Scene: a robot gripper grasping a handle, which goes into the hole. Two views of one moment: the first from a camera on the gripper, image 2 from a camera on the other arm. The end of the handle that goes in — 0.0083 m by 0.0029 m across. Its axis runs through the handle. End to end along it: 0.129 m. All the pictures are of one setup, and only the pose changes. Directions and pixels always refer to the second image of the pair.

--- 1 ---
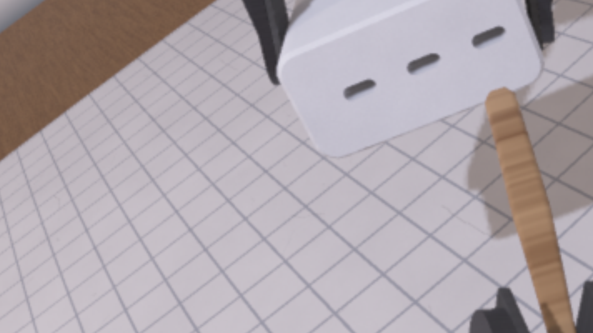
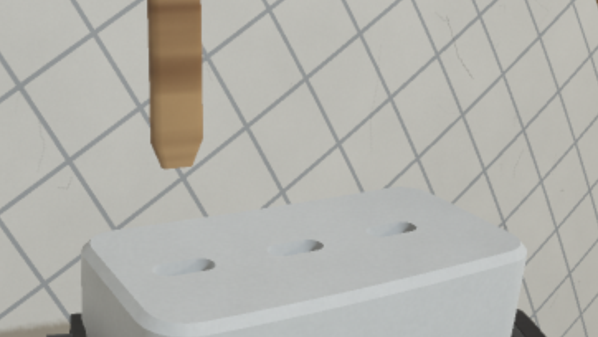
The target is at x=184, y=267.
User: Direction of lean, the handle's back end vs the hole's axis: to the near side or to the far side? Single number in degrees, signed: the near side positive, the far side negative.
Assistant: -3

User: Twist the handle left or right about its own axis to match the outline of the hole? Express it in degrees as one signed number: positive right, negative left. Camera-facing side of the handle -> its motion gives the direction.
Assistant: 5

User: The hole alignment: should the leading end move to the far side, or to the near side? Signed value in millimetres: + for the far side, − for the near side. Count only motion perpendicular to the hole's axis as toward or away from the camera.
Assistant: -10
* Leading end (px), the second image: x=176, y=166
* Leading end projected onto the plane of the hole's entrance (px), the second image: x=174, y=240

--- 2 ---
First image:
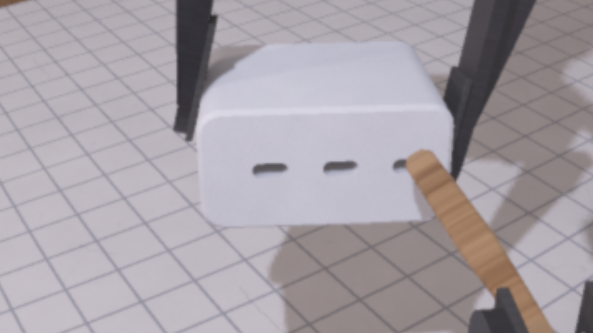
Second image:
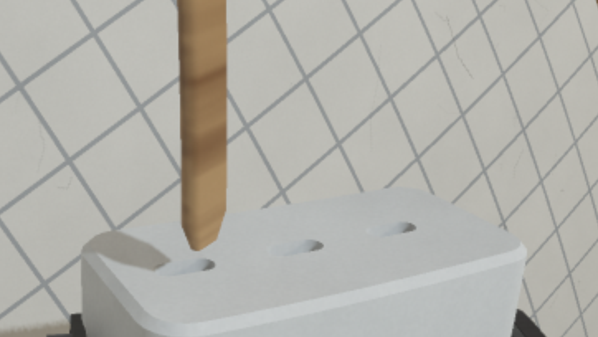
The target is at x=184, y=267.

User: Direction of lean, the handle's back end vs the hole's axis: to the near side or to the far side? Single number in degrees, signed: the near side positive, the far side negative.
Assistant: 6

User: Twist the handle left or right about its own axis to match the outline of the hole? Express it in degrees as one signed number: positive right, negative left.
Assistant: -28

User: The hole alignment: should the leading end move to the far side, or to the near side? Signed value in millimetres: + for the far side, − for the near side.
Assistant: 6
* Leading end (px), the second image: x=203, y=243
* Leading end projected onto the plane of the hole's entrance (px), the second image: x=201, y=284

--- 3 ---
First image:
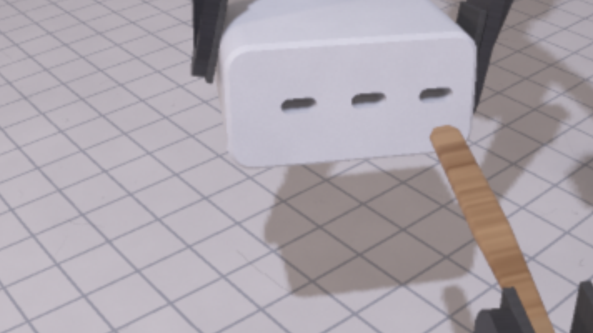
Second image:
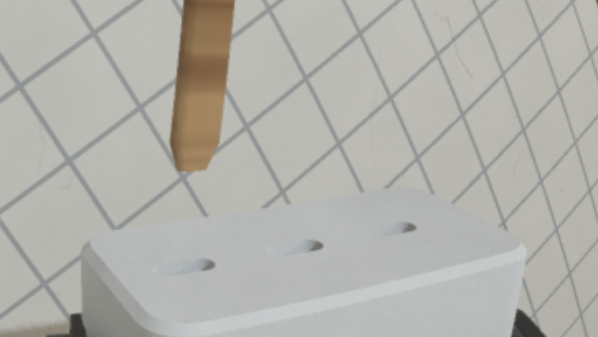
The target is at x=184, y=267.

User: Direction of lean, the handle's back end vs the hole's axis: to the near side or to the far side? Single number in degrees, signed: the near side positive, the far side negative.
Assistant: -2

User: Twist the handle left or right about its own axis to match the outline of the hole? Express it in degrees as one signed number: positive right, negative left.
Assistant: -10

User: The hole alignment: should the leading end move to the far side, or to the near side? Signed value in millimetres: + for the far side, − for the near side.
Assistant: -5
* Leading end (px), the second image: x=191, y=169
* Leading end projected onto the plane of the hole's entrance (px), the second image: x=188, y=254

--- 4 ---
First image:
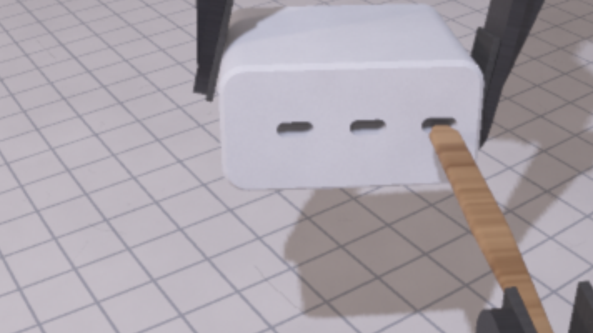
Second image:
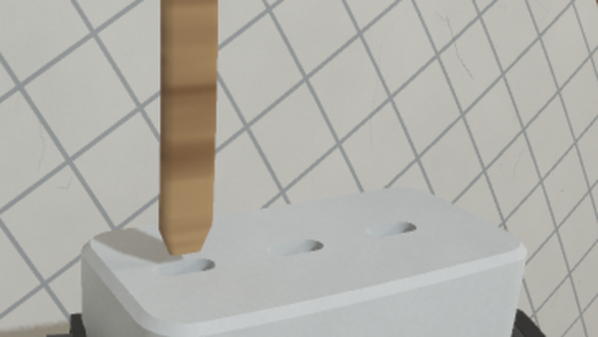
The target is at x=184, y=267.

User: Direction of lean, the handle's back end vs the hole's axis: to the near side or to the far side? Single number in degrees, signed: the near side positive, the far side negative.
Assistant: 0

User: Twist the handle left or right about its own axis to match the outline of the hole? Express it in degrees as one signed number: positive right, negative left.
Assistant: 0

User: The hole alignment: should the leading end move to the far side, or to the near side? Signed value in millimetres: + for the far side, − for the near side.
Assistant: 0
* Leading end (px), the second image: x=184, y=251
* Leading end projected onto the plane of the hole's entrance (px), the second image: x=184, y=267

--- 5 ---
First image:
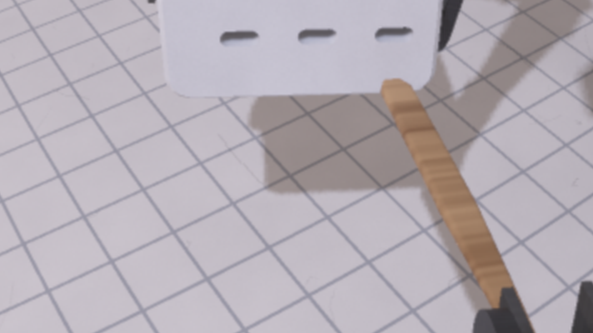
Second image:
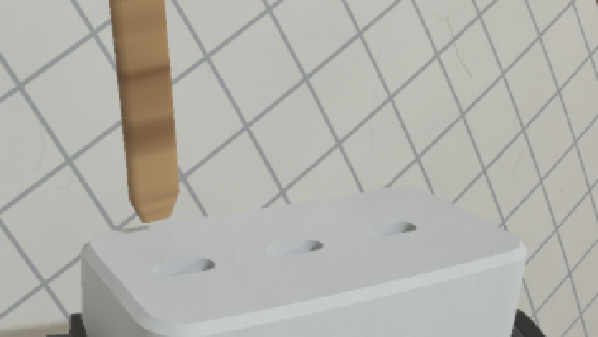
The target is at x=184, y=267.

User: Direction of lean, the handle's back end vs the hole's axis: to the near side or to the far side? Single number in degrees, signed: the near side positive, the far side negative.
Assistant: 6

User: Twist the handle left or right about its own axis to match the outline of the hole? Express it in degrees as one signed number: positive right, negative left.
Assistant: 0

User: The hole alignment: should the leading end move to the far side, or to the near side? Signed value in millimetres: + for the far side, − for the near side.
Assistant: -11
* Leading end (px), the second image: x=156, y=218
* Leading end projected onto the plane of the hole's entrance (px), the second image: x=155, y=238
